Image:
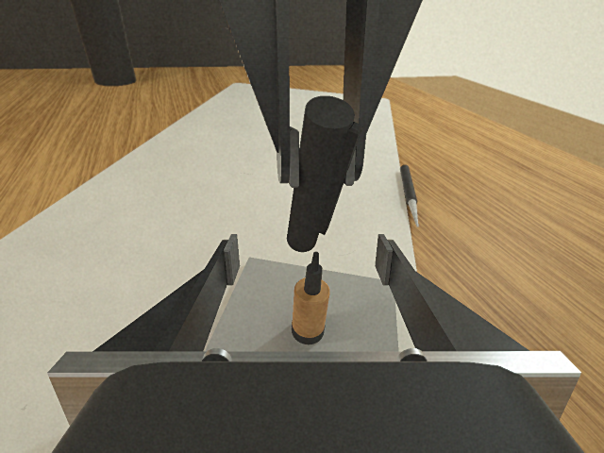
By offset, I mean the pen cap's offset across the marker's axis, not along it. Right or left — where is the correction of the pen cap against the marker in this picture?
Right
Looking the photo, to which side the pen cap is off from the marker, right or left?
Left
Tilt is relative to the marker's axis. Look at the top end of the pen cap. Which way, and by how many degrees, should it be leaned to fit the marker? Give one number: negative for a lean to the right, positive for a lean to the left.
+5°
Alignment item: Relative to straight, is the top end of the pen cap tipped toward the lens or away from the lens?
The top end is tipped 20° toward the lens.
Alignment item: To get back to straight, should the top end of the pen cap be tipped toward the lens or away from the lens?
The top end should be tipped 20° away from the lens.
